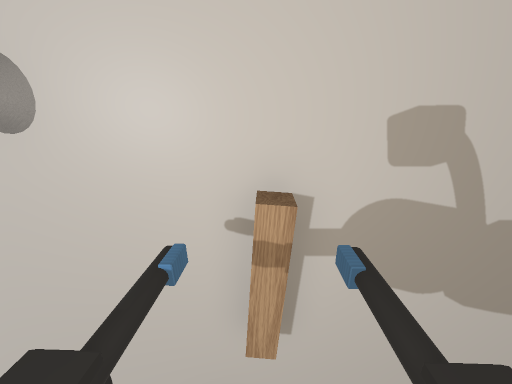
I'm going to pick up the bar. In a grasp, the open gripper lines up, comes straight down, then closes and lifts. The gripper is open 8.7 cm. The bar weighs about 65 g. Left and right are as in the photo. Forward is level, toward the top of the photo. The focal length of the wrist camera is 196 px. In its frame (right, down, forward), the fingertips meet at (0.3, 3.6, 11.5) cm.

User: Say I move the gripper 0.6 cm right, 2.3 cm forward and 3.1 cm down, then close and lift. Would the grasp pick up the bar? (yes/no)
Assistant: yes

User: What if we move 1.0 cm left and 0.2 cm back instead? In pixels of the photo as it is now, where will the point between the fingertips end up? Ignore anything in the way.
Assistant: (242, 256)

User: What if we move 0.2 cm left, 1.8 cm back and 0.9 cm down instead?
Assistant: (258, 267)

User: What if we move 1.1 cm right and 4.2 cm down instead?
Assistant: (275, 220)

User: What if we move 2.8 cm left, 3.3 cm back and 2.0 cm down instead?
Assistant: (222, 273)
